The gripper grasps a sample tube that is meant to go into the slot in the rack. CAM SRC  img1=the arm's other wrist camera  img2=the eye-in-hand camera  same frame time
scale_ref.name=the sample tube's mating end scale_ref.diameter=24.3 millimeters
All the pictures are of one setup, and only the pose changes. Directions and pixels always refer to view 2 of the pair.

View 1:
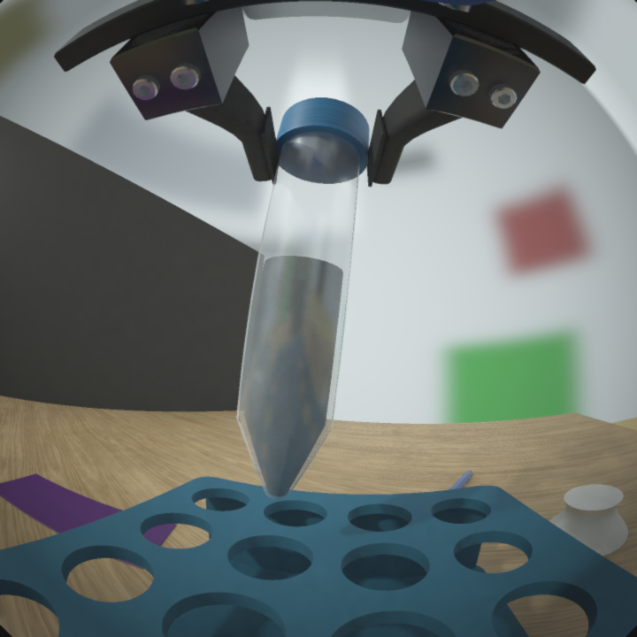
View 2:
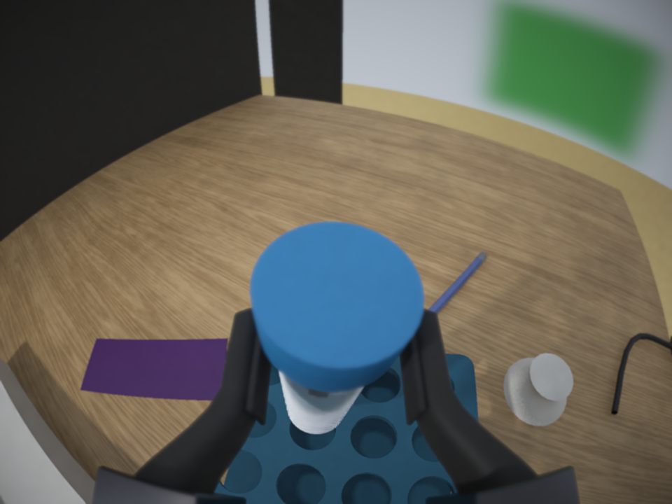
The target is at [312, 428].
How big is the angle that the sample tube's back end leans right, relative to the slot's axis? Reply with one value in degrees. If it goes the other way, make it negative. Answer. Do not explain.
4
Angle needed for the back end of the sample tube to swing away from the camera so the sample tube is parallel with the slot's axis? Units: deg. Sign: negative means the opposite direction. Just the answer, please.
8
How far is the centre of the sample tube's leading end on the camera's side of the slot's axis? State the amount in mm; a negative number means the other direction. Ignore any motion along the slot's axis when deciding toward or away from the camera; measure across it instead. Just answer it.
-0.1
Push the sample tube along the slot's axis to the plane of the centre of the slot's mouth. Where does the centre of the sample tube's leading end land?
[316, 427]
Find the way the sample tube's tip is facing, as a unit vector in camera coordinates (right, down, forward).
[-0.10, 0.65, 0.76]
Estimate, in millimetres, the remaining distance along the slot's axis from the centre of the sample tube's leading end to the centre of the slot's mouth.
21.4 mm

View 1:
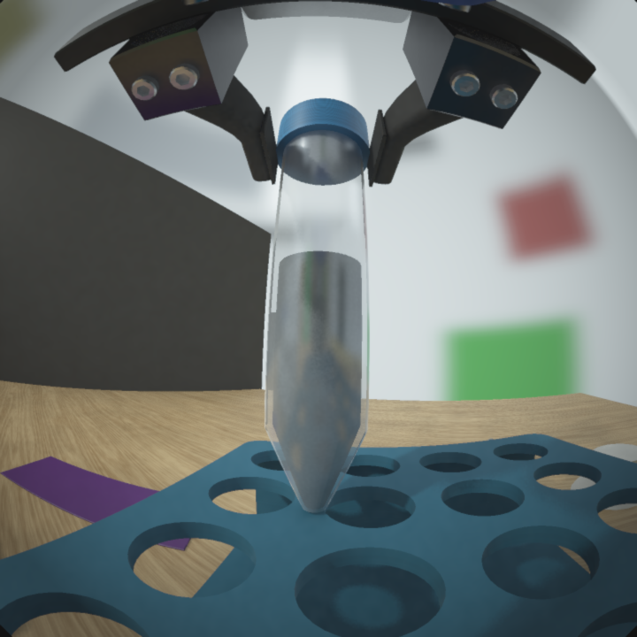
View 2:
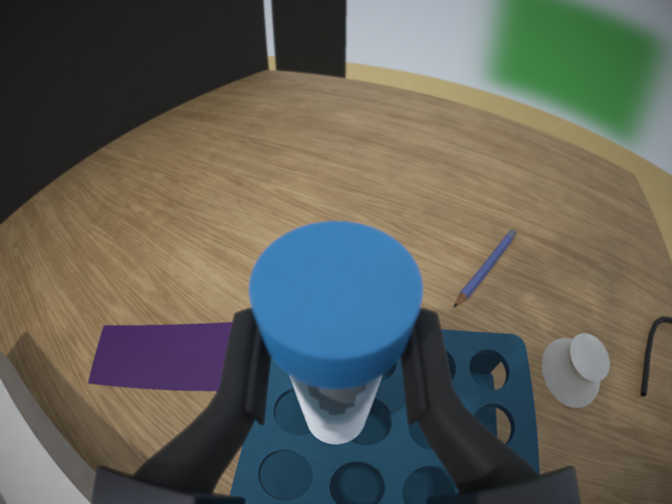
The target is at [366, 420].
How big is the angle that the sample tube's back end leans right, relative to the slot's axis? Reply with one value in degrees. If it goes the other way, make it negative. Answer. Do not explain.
0
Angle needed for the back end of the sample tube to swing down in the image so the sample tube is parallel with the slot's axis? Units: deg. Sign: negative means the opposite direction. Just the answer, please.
0
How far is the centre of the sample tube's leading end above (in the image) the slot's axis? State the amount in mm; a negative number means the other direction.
-3.2
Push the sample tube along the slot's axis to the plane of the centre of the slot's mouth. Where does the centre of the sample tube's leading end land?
[335, 427]
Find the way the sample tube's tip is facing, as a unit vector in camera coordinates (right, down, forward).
[0.00, 0.70, 0.72]
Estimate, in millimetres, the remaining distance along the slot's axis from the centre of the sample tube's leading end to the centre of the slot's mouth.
1.2 mm

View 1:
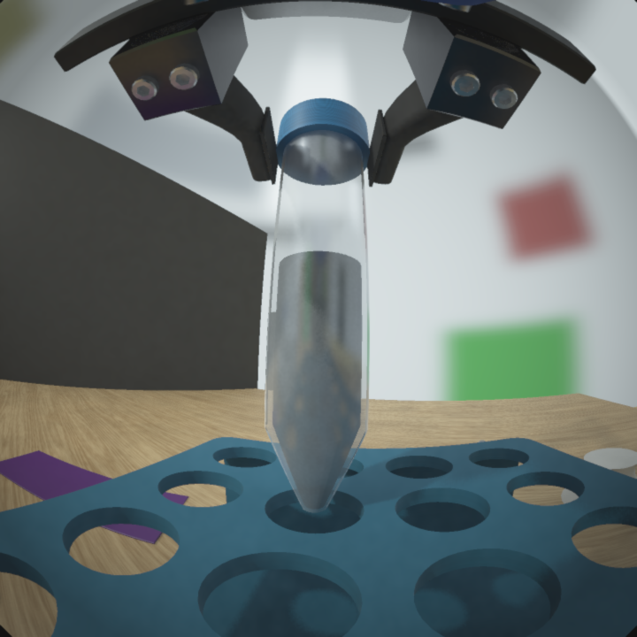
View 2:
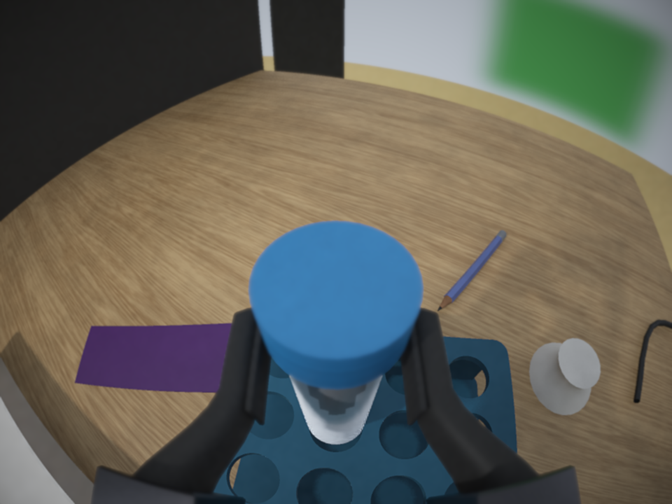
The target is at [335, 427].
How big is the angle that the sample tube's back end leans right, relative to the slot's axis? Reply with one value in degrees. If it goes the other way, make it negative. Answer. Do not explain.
0
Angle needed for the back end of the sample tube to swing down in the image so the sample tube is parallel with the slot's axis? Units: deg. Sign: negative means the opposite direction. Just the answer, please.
0
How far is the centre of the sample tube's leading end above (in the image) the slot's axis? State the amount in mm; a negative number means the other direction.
0.0
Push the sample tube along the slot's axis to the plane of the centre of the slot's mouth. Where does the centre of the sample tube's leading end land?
[335, 427]
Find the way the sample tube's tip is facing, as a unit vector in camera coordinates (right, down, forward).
[0.00, 0.70, 0.72]
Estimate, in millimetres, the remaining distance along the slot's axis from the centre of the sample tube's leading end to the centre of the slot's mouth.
0.2 mm

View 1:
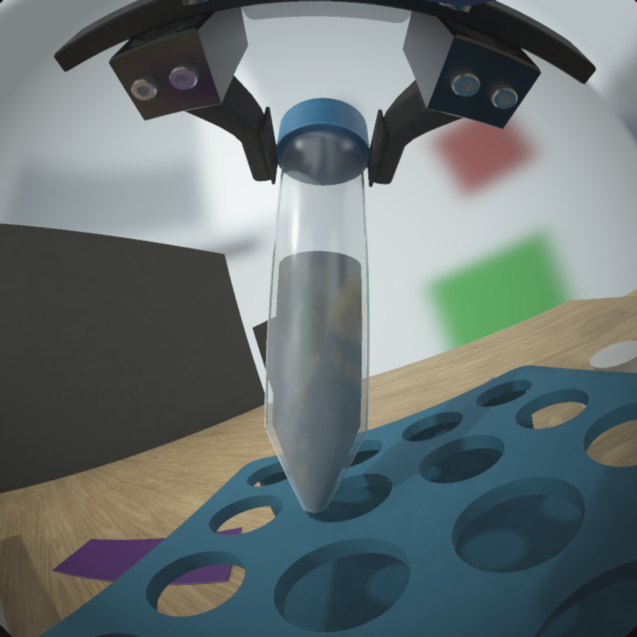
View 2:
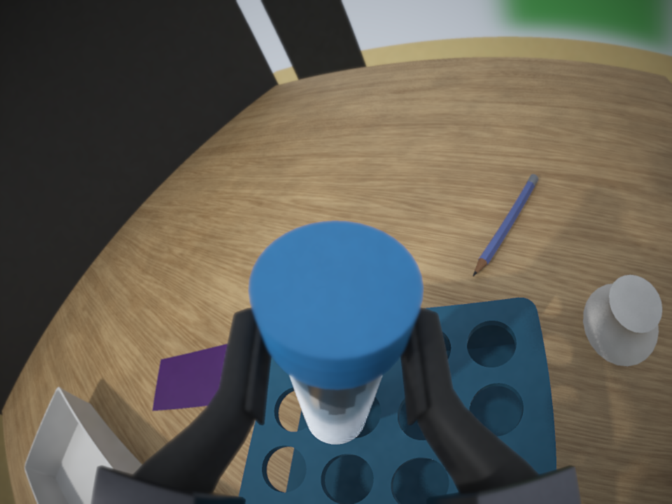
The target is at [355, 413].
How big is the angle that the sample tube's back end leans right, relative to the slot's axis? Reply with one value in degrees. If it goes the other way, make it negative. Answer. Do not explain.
20
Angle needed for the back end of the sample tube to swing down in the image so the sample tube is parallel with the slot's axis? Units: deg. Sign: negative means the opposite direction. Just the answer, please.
1
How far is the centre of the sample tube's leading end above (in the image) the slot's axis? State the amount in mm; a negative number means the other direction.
-6.8
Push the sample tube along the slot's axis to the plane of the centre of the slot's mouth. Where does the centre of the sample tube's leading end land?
[338, 428]
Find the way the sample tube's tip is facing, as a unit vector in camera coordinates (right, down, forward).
[0.00, 0.70, 0.72]
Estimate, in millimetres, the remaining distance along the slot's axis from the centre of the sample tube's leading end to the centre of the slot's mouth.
3.4 mm
